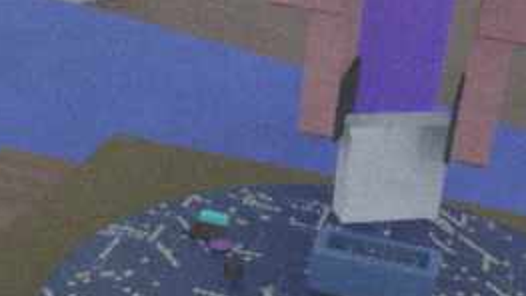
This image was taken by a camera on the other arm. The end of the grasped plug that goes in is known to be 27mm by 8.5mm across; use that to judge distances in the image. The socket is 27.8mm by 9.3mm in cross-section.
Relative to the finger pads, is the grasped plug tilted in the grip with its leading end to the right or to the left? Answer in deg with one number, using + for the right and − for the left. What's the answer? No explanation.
+2
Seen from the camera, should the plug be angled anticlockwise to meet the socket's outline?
No
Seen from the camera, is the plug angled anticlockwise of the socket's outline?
Yes
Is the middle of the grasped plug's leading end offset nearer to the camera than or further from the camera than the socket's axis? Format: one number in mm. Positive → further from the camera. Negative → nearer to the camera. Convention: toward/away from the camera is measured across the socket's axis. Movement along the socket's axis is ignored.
+5.3
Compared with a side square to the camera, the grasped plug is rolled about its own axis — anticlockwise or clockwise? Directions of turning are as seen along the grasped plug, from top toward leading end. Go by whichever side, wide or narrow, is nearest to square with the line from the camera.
anticlockwise
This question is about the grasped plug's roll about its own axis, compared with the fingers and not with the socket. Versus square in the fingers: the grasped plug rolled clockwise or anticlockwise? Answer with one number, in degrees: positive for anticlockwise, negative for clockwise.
+29
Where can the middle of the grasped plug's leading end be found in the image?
x=384, y=213
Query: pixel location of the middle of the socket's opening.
x=377, y=250
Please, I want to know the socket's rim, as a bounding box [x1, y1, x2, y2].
[323, 231, 431, 269]
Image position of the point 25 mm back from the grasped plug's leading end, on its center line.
x=395, y=128
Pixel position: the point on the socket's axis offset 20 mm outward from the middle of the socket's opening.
x=388, y=183
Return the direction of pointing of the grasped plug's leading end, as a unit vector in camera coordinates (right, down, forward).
[-0.06, 0.90, 0.43]
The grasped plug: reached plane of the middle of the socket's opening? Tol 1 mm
no
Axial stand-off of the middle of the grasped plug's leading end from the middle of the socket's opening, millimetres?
8.5 mm
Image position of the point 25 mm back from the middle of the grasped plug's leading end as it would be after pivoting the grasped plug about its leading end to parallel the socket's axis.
x=398, y=128
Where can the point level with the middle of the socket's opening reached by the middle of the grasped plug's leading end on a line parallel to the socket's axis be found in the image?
x=380, y=241
